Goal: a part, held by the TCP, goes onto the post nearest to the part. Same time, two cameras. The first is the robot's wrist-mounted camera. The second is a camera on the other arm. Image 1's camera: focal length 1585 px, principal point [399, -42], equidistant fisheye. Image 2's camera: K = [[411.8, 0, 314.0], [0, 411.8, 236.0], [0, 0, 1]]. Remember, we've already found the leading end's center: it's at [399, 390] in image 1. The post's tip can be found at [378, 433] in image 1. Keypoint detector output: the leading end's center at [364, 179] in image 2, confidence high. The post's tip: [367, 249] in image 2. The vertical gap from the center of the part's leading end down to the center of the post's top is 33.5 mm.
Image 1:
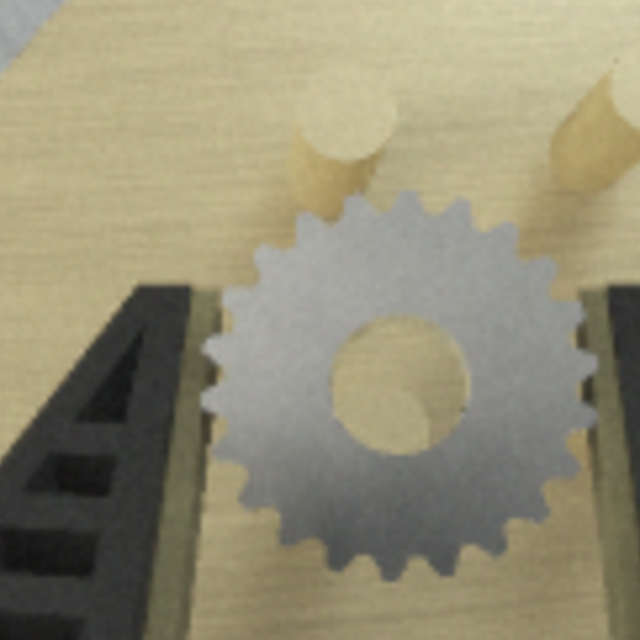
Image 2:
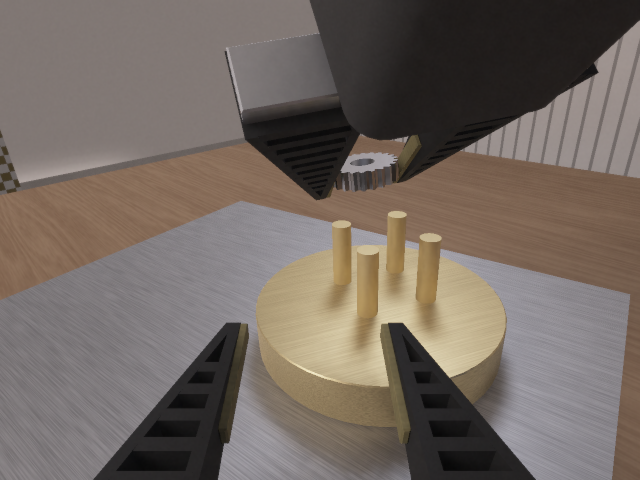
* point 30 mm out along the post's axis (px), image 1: [409, 424]
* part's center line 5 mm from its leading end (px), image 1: [399, 386]
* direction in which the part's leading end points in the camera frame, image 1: [0.00, 0.33, 0.94]
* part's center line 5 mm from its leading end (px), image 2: [363, 168]
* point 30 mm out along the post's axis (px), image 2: [368, 188]
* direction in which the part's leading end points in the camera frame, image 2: [0.14, 0.89, 0.43]
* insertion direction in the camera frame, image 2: [0.05, 0.91, 0.42]
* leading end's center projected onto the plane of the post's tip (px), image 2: [363, 247]
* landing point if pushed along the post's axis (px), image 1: [366, 408]
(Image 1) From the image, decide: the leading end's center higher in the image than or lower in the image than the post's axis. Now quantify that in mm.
higher, 2.6 mm
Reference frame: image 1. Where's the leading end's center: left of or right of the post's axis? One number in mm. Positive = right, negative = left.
-1.1
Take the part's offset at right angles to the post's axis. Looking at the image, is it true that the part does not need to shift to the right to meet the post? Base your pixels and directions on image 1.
No
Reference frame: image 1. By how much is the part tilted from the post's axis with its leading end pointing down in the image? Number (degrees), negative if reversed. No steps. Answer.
0.5
